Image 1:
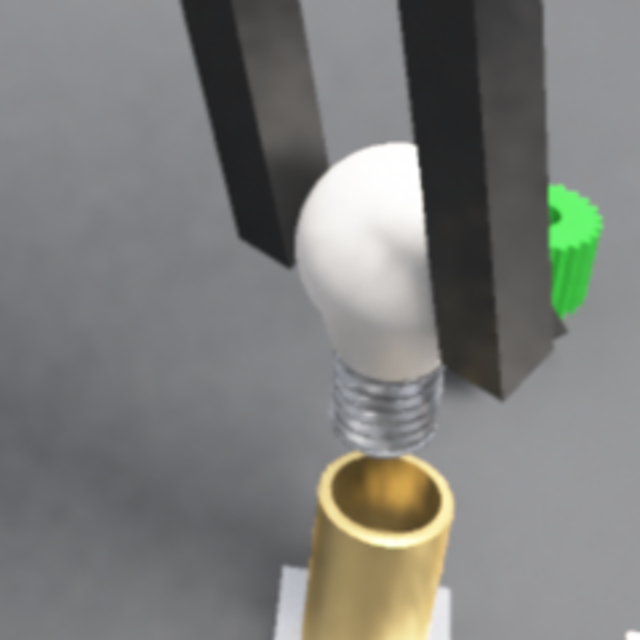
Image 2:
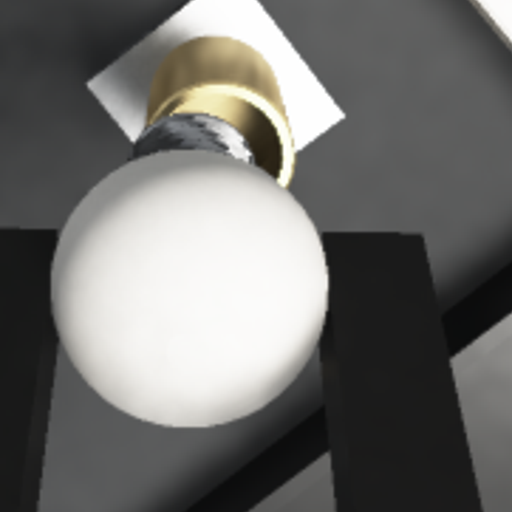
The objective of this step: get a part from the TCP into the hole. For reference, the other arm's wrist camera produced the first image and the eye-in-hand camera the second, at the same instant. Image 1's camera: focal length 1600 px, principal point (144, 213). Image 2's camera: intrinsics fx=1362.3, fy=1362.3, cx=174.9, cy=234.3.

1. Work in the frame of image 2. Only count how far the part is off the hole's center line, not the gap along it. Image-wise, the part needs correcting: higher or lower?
Lower
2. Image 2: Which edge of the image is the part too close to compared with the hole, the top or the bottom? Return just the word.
top
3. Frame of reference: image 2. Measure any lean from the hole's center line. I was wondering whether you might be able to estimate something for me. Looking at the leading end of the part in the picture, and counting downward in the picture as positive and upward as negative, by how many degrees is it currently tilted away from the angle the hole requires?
-5°
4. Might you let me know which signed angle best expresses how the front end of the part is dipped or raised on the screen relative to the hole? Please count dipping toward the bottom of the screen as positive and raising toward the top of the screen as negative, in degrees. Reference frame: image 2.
-5°
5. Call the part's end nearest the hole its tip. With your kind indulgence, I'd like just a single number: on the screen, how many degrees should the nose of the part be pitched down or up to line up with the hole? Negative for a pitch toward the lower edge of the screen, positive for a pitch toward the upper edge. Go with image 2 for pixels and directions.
-5°
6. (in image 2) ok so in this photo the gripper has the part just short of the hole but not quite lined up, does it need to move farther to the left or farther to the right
farther to the right
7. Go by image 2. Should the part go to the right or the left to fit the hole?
It should go to the right.
